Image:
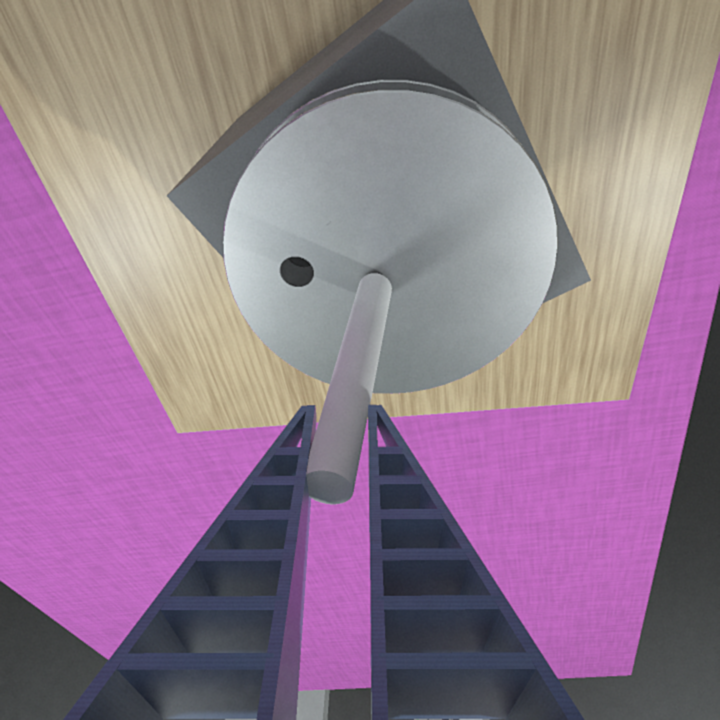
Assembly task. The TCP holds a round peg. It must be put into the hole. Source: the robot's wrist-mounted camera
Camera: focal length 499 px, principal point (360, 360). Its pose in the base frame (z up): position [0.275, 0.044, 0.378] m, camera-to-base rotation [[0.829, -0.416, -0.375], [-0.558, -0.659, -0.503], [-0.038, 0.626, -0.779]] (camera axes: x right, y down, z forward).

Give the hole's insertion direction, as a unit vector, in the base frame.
[0.00, 0.00, -1.00]

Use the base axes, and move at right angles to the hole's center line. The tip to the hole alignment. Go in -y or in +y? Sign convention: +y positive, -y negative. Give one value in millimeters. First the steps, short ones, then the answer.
Move right ≈ -27.8 mm, along [0.73, -0.68, 0.00]
Move away from the camera ≈ -0.4 mm, along [-0.68, -0.73, 0.00]
y: -27.8 × -0.68 + -0.4 × -0.73 = 19.2 mm
=> 19.2

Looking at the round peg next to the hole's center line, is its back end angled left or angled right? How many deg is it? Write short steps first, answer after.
Tip at (375, 288)
50 mm back along its center line: (352, 381)
If it were straight, that would be at (372, 382)
The difference has a component of 19.6 px left
At about 3.67 px/mm, that's 19.6 / 3.67 = 5.3 mm
Its back end leans asin(5.3 / 50) = 6° that way, so its tip points right
=> left, 6°

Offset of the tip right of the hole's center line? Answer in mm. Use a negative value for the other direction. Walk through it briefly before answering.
Tip at (375, 288), hole at (296, 272)
Gap along the axis ≈ 1.7 mm
Pushed straight in, it lands at (375, 285)
Its miss has a component of 79.6 px right
Scale that way ≈ 2.87 px/mm
Offset = 79.6 / 2.87 = 27.7 mm
=> 27.7

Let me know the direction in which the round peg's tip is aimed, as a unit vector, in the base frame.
[0.09, -0.06, -0.99]

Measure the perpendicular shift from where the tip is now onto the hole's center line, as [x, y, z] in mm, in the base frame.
[-20.0, 19.3, 0.0]

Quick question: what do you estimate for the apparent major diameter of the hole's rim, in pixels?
35 px

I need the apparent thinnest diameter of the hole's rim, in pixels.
30 px

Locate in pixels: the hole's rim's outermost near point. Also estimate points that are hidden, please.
(298, 256)

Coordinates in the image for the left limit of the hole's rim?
(279, 269)

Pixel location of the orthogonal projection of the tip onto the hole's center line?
(296, 274)
